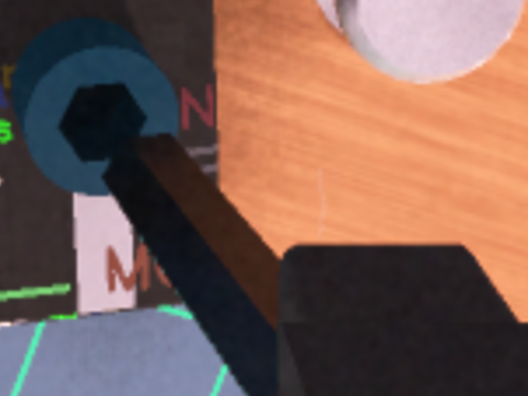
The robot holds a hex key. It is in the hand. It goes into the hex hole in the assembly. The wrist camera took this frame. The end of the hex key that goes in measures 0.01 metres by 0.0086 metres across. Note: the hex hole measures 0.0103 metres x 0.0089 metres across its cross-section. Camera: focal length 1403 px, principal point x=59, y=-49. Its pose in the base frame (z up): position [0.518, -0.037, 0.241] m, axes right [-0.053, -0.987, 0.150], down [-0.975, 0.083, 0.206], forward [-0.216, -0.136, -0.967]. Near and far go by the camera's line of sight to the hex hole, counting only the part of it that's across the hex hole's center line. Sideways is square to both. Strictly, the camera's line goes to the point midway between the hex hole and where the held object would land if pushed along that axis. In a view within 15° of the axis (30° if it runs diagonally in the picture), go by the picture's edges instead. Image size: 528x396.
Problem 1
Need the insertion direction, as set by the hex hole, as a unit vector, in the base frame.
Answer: [0.00, 0.00, -1.00]

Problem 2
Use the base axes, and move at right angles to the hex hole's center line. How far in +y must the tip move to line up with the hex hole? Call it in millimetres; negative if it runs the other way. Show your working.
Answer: Move right ≈ -1.4 mm, along [0.43, -0.90, 0.00]
Move away from the camera ≈ -3.4 mm, along [-0.90, -0.43, 0.00]
y: -1.4 × -0.9 + -3.4 × -0.43 = 2.7 mm
Answer: 2.7

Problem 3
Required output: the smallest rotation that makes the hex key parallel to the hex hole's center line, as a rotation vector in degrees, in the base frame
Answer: [-4, 1, 0]

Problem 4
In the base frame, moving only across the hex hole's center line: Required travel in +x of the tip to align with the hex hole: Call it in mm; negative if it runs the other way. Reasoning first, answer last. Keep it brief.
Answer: Move right ≈ -1.4 mm, along [0.43, -0.90, 0.00]
Move away from the camera ≈ -3.4 mm, along [-0.90, -0.43, 0.00]
x: -1.4 × 0.43 + -3.4 × -0.9 = 2.5 mm
Answer: 2.5

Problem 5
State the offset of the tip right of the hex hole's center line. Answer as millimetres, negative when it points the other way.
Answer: 1.4

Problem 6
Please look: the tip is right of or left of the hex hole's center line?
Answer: Right

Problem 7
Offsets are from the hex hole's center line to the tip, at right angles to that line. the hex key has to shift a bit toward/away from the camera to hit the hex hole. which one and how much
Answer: toward, 3.4 mm

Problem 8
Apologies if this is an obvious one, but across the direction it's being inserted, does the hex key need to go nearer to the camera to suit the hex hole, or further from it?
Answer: nearer

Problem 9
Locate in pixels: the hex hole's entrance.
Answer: x=102, y=122

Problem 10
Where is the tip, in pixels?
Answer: x=145, y=171

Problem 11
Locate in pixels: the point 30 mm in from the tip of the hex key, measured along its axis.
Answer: x=241, y=297

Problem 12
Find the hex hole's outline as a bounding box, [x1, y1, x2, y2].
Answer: [59, 82, 145, 162]

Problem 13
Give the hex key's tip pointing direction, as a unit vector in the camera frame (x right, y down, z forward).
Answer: [-0.22, -0.21, 0.95]

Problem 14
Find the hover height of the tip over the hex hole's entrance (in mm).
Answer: 9.6 mm

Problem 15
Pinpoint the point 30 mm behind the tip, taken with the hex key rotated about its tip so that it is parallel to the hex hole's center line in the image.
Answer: x=218, y=297

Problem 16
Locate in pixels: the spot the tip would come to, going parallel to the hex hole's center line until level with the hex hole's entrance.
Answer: x=127, y=141

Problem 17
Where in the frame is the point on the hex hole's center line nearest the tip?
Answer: x=118, y=151
